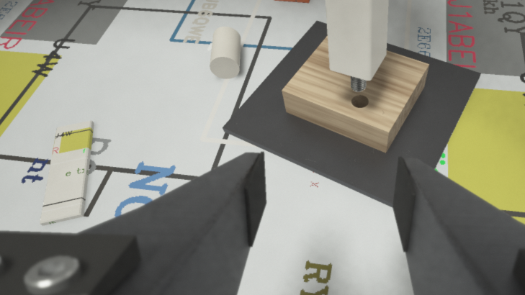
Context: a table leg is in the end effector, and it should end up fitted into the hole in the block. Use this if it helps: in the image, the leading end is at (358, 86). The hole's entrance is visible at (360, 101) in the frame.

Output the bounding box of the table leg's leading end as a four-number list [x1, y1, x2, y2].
[351, 81, 365, 92]

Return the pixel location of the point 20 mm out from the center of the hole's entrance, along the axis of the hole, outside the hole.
(360, 73)

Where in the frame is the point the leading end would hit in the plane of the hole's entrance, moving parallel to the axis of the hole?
(358, 102)

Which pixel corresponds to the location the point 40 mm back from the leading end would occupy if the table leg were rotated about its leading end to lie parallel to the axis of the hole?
(360, 19)

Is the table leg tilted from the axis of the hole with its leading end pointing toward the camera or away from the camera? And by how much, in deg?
toward, 1 deg

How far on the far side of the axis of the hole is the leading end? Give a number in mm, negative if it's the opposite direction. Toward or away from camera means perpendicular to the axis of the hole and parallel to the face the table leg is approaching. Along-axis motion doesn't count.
-0.8

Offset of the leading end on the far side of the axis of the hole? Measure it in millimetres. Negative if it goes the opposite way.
-0.8
